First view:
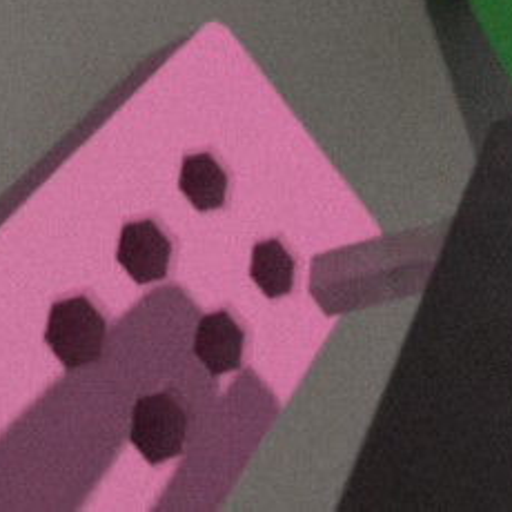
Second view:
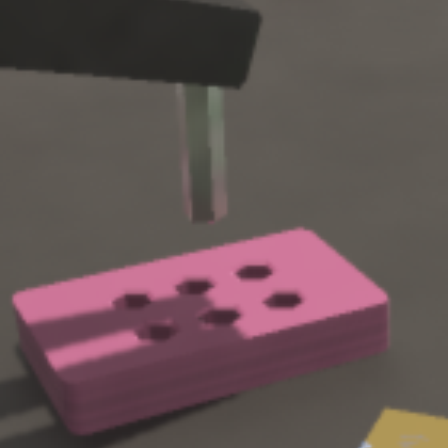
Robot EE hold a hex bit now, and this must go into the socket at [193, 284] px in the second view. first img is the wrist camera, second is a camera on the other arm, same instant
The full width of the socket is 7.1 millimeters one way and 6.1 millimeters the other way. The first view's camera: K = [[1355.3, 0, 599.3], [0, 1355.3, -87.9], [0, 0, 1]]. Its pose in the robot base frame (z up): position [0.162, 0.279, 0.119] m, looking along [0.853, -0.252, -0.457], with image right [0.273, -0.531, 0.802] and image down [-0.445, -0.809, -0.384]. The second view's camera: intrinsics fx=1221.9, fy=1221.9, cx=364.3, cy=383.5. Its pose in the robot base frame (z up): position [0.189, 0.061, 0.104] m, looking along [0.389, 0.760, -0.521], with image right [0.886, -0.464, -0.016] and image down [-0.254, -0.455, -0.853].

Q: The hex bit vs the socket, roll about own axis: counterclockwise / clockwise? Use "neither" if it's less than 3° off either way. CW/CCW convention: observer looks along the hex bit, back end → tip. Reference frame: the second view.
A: neither
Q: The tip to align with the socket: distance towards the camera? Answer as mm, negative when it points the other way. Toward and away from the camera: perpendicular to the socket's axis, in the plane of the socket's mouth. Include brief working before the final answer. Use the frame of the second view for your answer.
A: The second view: tip at [205, 215], socket at [193, 284]
The first view: tip at [327, 283], socket at [148, 249]
Let g be the gap along the axis, d the offset away from the second view's camera, and s the offset to the right in the second view
s ≈ 3.1 mm
In the second view it looks 10.6 mm out along the axis: 0.9 g + 0.44 d = 10.6
In the first view it looks 9.4 mm across the axis (down is positive): -1.0 d - 0.07 s = 9.4
Solving: g = 16.5 mm, d = -9.6 mm
Answer: -9.6
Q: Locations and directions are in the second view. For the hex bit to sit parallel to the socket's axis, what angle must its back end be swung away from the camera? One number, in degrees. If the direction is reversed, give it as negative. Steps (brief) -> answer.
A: Tip at [205, 215]
20 mm back along its center line: [199, 95]
If it were straight, that would be at [194, 92]
The difference has a component of 3.0 px towards the camera
At about 2.1 px/mm, that's 3.0 / 2.1 = 1.4 mm
Its back end leans asin(1.4 / 20) = 4° that way, so its tip points away from the camera
Answer: 4
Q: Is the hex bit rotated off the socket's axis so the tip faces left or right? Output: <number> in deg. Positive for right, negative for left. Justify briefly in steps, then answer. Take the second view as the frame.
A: Tip at [205, 215]
20 mm back along its center line: [199, 95]
If it were straight, that would be at [194, 92]
The difference has a component of 4.2 px right
At about 6.74 px/mm, that's 4.2 / 6.74 = 0.6 mm
Its back end leans asin(0.6 / 20) = 2° that way, so its tip points left
Answer: -2
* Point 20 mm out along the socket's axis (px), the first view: [289, 190]
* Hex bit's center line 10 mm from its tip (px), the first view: [409, 260]
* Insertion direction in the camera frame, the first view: [-0.80, 0.38, 0.46]
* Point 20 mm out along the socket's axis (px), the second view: [182, 174]
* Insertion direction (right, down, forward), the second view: [0.02, 0.85, 0.52]
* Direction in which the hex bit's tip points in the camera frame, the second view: [-0.03, 0.82, 0.58]
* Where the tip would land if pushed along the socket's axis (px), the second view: [214, 308]
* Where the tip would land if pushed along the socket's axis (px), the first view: [209, 326]
